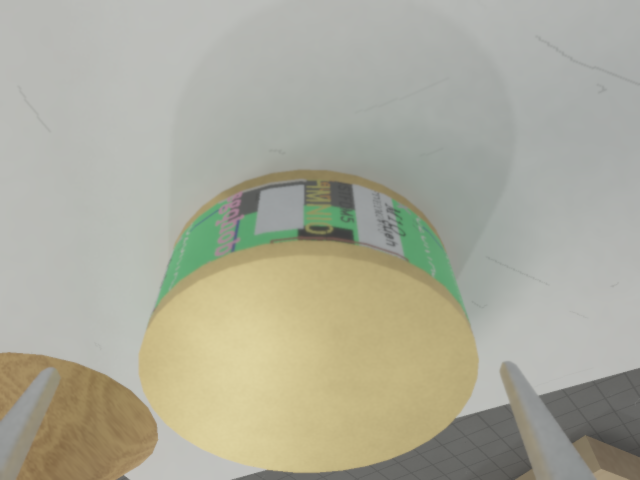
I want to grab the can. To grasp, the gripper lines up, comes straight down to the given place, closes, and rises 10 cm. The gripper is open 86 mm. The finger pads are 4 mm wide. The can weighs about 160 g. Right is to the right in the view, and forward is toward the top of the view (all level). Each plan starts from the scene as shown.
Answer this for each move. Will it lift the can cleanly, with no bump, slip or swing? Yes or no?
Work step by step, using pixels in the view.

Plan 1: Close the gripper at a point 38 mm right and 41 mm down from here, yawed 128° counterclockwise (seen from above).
Open fingertips: (331, 120) and (509, 330)
Their height above the table: 12 mm
Way in: clear.
The fingers overlap it by 23 mm from their tips.
They only catch its edge, so the first finger pushes it aside.
Answer: No

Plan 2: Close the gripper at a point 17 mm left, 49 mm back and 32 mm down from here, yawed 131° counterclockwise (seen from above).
Open fingertips: (116, 312) and (330, 446)
Their height above the table: 20 mm
Way in: clear.
The fingers overlap it by 15 mm from their tips.
They meet a corner or a slope.
That's too steep for friction to hold.
Answer: No
